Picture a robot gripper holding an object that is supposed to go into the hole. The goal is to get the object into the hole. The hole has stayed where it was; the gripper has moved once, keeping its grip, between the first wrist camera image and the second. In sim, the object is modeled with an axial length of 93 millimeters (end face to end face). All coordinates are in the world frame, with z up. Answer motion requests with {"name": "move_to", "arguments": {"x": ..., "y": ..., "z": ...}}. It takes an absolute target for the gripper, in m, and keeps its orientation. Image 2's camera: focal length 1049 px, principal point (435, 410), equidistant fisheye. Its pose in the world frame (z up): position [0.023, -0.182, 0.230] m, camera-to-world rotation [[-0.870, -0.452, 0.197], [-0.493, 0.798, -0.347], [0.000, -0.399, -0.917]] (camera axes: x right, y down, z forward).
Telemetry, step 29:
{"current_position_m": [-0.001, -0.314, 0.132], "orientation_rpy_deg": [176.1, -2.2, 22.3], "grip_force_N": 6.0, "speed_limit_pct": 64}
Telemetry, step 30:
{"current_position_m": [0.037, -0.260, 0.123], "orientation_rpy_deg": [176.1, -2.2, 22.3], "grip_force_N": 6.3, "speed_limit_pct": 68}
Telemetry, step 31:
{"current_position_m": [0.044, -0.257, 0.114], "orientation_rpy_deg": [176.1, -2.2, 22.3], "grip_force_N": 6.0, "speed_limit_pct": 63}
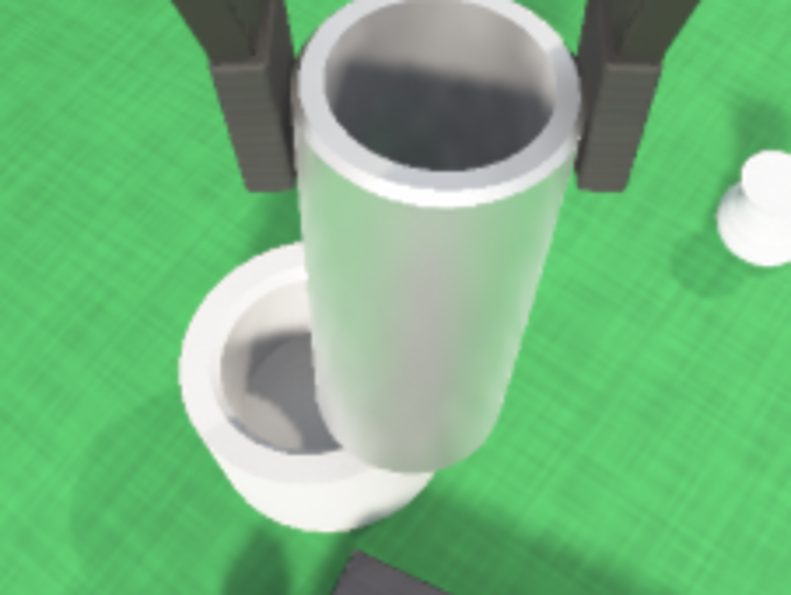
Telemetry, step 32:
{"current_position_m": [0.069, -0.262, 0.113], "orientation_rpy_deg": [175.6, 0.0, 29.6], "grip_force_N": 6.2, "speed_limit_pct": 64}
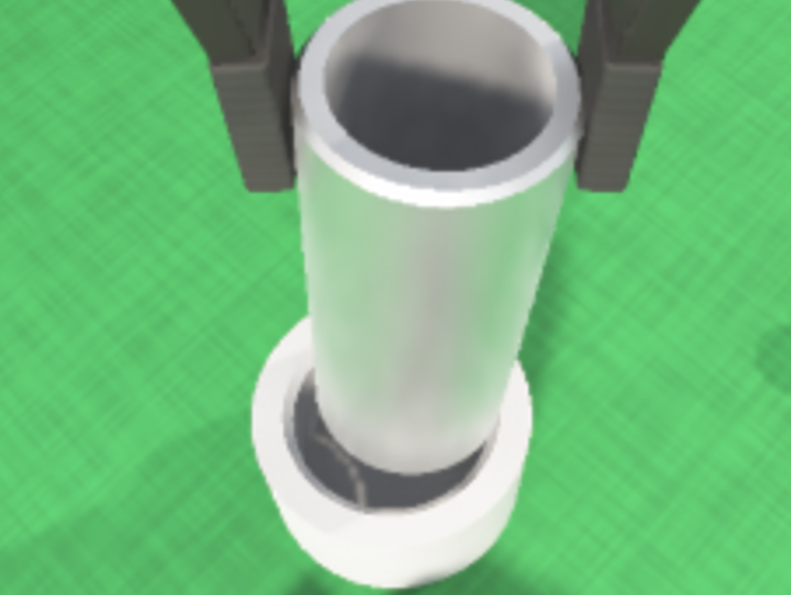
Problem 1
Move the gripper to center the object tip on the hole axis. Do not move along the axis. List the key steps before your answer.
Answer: Now at [0.069, -0.262, 0.113]
Move by [0.001, 0.006, 0.000]
x: 0.069 + 0.001 = 0.070
y: -0.262 + 0.006 = -0.256
z: 0.113 + 0.000 = 0.113
Answer: {"name": "move_to", "arguments": {"x": 0.070, "y": -0.256, "z": 0.113}}

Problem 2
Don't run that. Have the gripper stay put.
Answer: {"name": "move_to", "arguments": {"x": 0.069, "y": -0.262, "z": 0.113}}

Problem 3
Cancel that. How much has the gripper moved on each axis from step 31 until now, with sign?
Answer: [0.025, -0.005, -0.001]
